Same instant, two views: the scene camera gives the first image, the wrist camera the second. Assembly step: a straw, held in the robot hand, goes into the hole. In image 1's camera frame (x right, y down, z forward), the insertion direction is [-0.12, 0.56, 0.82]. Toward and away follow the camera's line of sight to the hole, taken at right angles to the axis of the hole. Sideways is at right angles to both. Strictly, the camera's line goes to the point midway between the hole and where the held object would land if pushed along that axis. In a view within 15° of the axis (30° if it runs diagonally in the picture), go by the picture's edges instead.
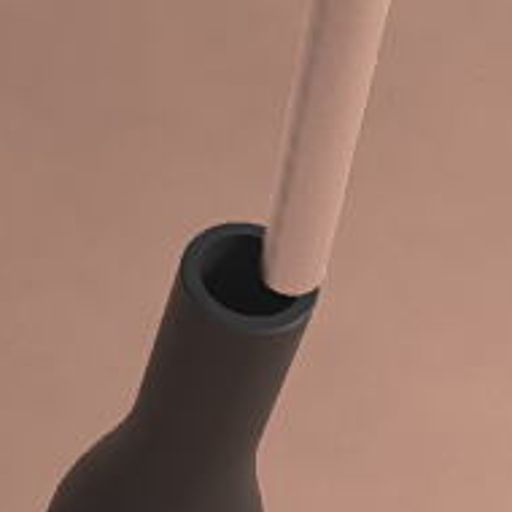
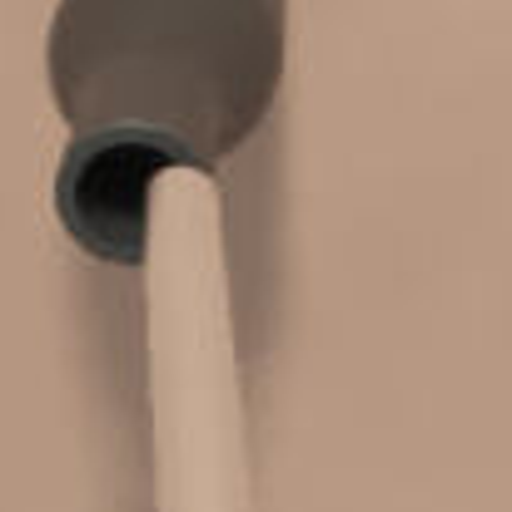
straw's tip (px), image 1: (291, 267)
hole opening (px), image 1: (250, 275)
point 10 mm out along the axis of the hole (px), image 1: (270, 221)
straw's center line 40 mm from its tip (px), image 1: (340, 39)
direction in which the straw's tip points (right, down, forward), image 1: [0.01, 0.50, 0.87]
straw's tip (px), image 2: (180, 199)
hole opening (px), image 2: (131, 195)
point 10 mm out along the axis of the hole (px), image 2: (124, 223)
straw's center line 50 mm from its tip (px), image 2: (198, 440)
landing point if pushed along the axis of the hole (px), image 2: (184, 173)
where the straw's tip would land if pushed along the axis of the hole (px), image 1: (272, 316)
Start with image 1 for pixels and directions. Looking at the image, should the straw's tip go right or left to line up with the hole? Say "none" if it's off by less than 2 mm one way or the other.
left
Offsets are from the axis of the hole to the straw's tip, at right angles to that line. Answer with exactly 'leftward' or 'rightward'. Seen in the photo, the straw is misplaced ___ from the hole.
rightward
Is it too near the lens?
Yes
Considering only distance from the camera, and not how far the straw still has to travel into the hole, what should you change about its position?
Move it farther from the camera
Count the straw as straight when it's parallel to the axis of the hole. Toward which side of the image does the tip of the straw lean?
Right
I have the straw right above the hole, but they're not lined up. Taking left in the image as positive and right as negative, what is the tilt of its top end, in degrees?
5°
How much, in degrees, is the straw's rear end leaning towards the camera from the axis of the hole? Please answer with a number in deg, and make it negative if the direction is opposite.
7
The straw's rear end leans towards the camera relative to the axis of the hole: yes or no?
yes
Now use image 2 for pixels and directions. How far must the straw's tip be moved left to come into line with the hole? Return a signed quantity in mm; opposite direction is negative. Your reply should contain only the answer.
5
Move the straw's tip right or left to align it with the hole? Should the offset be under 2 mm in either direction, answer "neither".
left
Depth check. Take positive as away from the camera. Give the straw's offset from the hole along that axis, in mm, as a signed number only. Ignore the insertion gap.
-4
